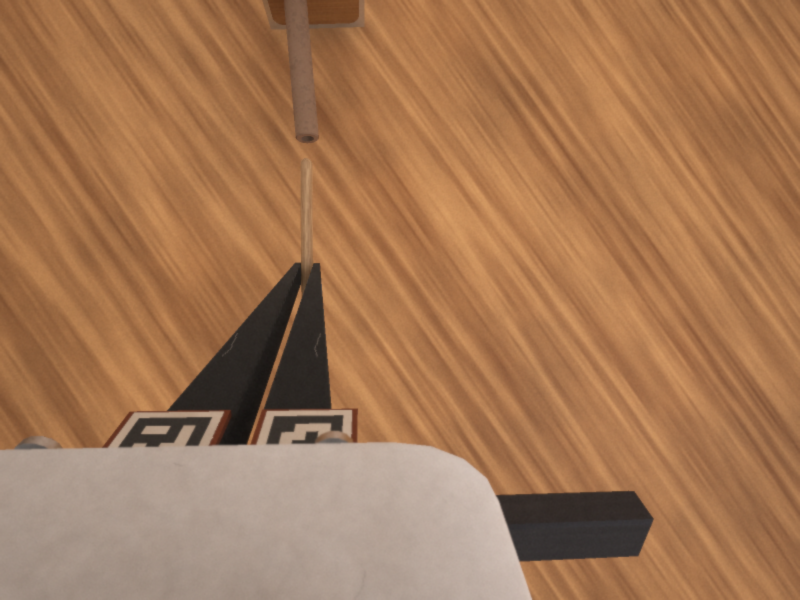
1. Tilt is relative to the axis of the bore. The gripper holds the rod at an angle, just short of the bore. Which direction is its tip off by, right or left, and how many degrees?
Right, 5 degrees
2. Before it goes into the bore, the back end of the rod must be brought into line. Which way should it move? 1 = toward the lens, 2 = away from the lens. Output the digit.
1
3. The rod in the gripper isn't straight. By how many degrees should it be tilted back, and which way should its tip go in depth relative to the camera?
5°, tip away from the camera
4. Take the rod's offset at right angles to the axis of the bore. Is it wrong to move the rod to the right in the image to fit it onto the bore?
No
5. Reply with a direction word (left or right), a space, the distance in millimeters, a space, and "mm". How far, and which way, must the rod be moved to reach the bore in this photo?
right 1 mm
